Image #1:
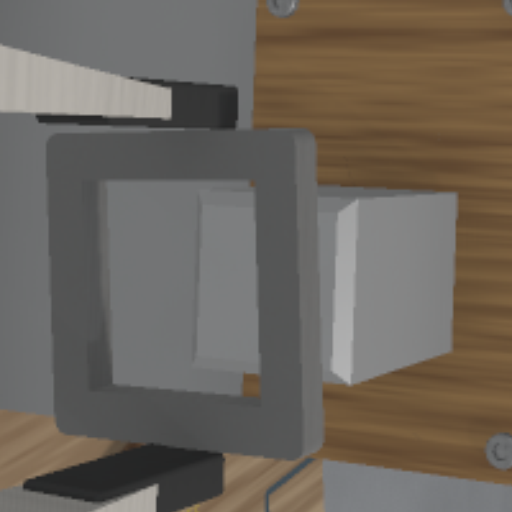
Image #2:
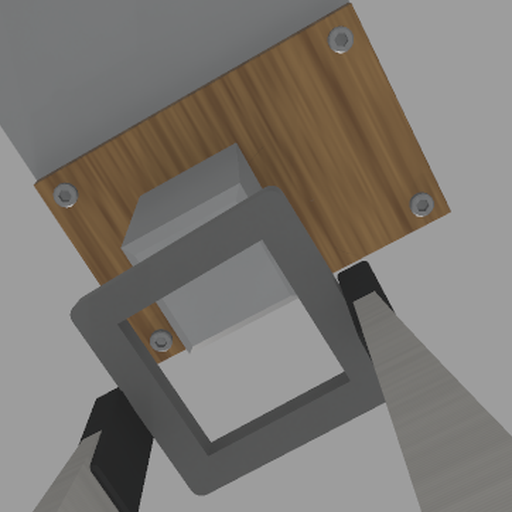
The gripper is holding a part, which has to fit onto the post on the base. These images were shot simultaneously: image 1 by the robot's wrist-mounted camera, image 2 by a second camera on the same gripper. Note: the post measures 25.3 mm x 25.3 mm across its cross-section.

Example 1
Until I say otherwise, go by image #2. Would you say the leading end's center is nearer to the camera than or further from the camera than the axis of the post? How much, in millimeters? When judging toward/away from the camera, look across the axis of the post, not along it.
further, 2 mm
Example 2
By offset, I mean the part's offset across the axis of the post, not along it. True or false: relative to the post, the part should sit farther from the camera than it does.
False
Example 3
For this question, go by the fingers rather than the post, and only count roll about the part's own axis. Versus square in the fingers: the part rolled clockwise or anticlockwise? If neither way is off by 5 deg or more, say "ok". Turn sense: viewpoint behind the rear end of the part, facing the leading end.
ok
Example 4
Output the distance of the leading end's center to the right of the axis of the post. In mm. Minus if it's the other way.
4
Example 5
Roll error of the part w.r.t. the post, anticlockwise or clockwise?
anticlockwise
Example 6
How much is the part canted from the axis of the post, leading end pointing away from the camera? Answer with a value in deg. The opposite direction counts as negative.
4.0
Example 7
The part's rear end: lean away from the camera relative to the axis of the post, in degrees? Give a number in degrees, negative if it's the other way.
-4.0
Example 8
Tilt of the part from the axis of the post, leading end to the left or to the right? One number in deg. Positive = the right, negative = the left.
5.1
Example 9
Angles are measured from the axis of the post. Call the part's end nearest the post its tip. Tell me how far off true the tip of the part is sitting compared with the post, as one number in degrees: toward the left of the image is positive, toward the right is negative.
-5.1°
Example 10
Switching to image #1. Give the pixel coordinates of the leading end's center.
x=191, y=285
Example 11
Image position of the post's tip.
x=265, y=286
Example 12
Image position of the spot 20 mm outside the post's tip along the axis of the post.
x=185, y=299
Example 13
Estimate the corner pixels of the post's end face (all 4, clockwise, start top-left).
x=201, y=204, x=337, y=213, x=331, y=371, x=196, y=355
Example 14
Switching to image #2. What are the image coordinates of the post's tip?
x=213, y=275
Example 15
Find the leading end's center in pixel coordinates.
x=236, y=341
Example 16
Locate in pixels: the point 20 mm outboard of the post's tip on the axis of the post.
x=212, y=320
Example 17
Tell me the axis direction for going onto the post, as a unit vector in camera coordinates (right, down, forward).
[-0.03, -0.34, 0.94]
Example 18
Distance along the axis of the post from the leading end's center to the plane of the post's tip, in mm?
24 mm
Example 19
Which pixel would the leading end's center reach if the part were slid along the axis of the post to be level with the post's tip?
x=233, y=284
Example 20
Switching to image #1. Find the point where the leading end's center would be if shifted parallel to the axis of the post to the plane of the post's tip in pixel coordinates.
x=287, y=270
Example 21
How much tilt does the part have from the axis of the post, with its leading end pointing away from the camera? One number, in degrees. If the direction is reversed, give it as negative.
-6.4
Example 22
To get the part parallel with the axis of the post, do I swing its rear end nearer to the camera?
yes
